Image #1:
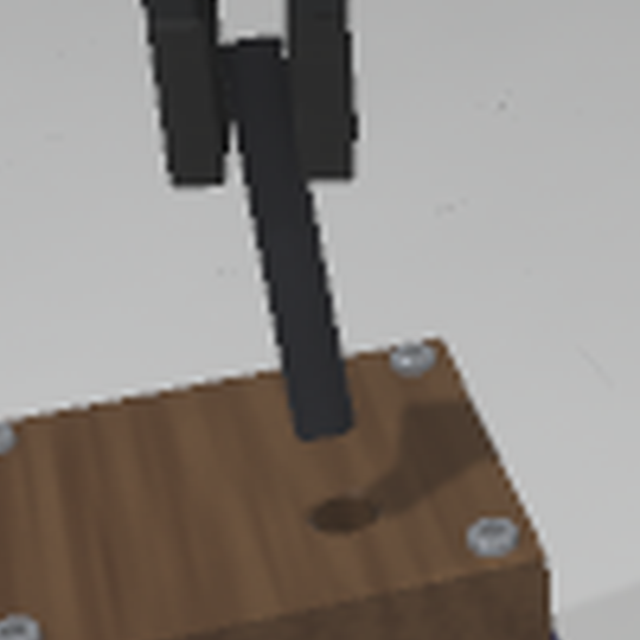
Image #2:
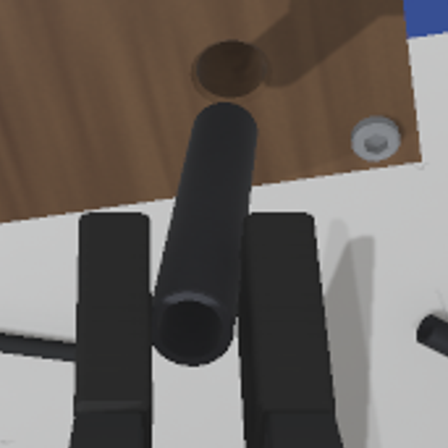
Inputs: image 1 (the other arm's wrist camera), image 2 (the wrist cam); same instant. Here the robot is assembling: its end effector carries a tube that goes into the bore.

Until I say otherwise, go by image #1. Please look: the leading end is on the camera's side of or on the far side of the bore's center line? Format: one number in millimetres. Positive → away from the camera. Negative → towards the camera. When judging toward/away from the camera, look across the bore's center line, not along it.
0.2

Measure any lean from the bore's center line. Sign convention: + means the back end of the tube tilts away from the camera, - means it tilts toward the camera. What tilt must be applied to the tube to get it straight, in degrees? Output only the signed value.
-17

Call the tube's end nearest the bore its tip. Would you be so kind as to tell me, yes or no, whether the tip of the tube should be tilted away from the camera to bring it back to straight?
Yes

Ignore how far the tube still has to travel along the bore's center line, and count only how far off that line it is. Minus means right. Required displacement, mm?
-0.9 mm

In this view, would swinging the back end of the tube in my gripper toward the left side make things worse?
Yes

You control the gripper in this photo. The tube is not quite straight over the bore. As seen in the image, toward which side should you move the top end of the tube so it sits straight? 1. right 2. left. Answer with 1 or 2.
1
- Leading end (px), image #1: (325, 430)
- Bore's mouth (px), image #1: (344, 511)
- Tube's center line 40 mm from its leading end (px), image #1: (264, 114)
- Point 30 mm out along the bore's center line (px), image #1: (317, 307)
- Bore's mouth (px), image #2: (231, 73)
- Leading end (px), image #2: (224, 133)
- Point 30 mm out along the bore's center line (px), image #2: (235, 232)
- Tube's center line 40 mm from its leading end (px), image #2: (198, 284)
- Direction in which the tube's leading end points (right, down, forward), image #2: [0.12, -0.41, 0.90]
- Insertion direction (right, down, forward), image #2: [0.04, -0.66, 0.75]
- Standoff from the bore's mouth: 12.4 mm
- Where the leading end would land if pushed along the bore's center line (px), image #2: (223, 72)
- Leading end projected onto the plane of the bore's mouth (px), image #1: (336, 511)

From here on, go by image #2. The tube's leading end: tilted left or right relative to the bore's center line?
Right

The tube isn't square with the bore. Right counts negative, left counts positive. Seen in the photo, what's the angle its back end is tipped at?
4°
